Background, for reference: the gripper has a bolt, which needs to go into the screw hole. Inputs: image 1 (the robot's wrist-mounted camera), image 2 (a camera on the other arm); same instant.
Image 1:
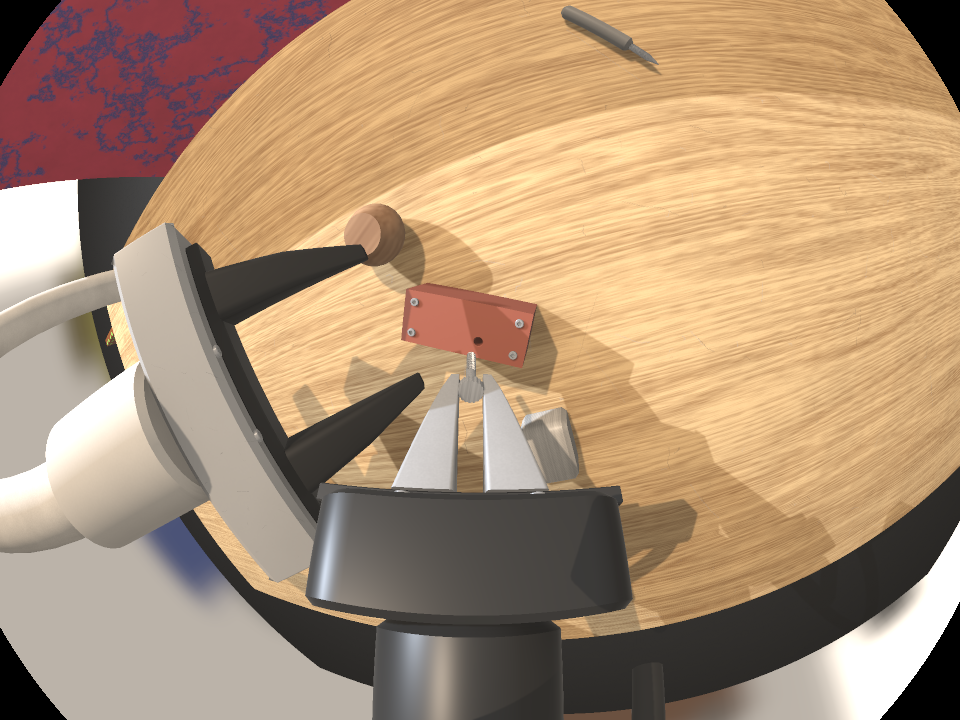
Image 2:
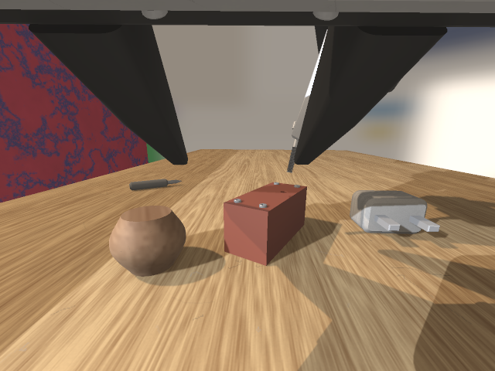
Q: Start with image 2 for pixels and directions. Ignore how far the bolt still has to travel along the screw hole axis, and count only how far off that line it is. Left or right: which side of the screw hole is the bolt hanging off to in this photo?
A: right

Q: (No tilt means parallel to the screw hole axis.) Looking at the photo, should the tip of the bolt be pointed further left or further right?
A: It should be pointed further right.

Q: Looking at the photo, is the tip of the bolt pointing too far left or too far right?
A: It's pointing too far left.

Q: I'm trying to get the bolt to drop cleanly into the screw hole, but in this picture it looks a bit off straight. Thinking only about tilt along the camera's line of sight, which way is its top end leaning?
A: Away from the camera

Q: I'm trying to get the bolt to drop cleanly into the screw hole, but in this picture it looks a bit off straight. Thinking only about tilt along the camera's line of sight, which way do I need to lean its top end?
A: Toward the camera

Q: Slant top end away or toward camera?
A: toward

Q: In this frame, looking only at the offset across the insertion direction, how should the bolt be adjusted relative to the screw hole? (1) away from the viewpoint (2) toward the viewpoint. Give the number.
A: 1

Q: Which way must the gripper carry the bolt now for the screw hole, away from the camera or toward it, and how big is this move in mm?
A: Away from the camera, 0.8 mm.

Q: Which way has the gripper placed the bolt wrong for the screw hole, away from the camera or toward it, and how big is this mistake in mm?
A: Toward the camera, 0.8 mm.
